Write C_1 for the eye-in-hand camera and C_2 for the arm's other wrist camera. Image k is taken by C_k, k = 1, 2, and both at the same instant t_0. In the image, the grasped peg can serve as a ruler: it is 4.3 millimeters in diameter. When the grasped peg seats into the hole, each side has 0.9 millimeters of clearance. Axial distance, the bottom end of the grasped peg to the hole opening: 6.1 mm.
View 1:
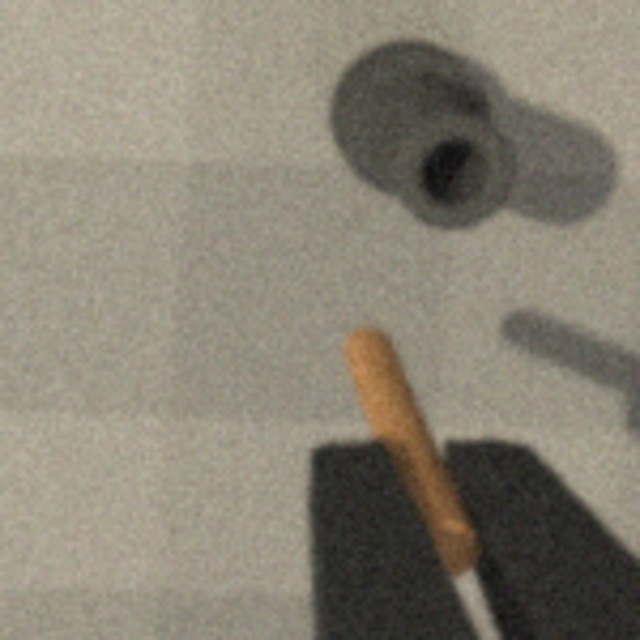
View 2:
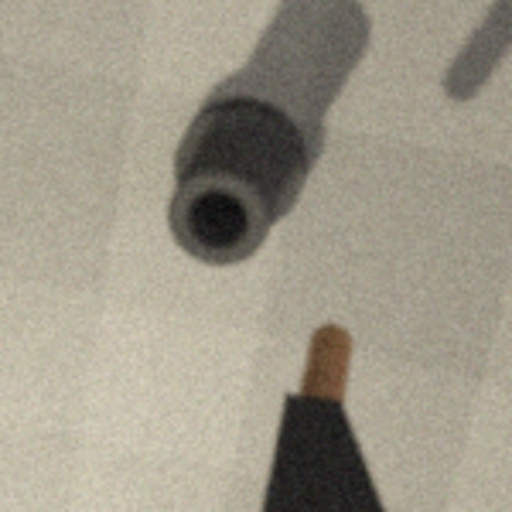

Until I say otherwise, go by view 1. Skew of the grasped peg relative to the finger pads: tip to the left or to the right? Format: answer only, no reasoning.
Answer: right

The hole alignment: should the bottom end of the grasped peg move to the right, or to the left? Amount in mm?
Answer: right, 8.5 mm

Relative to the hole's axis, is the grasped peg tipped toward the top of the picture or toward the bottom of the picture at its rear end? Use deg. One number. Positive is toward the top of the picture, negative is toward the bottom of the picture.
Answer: -0.1

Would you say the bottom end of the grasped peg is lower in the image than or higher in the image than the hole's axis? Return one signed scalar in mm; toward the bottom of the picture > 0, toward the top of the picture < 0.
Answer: 13.6

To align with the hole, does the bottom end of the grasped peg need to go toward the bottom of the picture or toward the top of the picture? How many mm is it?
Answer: up, 13.6 mm

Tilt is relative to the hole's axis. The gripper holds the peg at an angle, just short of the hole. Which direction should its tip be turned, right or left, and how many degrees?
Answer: Left, 3.3 degrees

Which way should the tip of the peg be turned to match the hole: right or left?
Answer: Left
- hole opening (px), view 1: [456, 174]
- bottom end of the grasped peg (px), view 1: [368, 348]
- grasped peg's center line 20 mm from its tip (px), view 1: [408, 451]
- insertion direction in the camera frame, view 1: [-0.04, -0.22, 0.97]
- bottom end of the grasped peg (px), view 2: [331, 342]
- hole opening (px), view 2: [217, 219]
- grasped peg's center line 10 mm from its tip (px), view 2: [322, 391]
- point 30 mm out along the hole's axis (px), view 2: [165, 340]
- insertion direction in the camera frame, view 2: [0.12, -0.36, 0.92]
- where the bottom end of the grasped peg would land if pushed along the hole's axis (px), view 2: [336, 317]
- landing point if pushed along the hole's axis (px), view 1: [353, 322]

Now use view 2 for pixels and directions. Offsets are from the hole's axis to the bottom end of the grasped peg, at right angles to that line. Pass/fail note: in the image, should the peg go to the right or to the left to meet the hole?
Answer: To the left

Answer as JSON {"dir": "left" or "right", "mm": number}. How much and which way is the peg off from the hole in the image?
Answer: {"dir": "right", "mm": 14.5}

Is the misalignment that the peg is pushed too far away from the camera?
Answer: Yes

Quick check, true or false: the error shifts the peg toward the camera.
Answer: False
